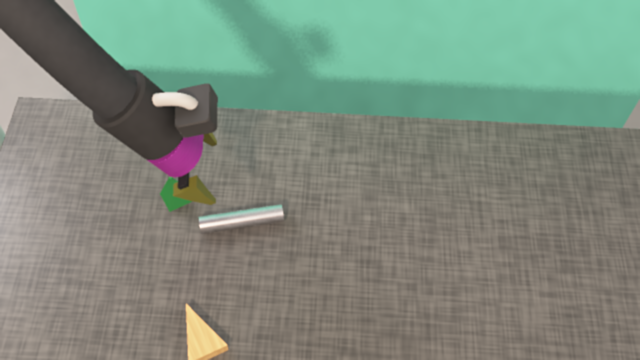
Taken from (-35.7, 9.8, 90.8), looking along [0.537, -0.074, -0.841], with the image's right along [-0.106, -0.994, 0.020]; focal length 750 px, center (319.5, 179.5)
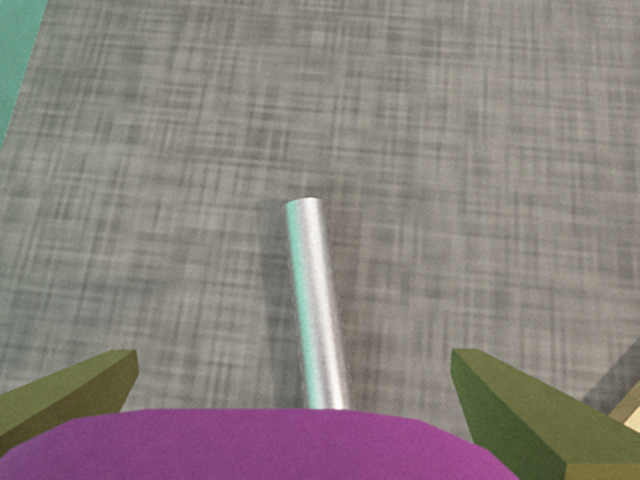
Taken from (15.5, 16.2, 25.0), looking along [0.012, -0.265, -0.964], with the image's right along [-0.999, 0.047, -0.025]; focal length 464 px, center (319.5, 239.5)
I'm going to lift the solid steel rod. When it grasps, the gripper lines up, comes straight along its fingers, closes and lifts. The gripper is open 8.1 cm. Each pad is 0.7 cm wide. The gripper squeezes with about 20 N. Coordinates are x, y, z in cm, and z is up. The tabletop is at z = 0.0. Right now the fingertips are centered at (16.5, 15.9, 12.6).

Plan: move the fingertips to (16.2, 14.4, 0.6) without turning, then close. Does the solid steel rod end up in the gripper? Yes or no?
Yes

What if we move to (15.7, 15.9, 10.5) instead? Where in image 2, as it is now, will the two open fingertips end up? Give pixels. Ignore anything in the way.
(194, 359) and (462, 359)

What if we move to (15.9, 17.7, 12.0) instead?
(168, 427) and (479, 427)

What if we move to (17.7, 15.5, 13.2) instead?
(84, 345) and (408, 344)

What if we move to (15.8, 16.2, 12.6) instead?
(165, 370) and (480, 369)

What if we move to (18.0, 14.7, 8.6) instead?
(145, 327) and (376, 326)

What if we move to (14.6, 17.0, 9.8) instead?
(235, 393) and (497, 393)

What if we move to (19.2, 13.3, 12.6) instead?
(47, 267) and (340, 265)
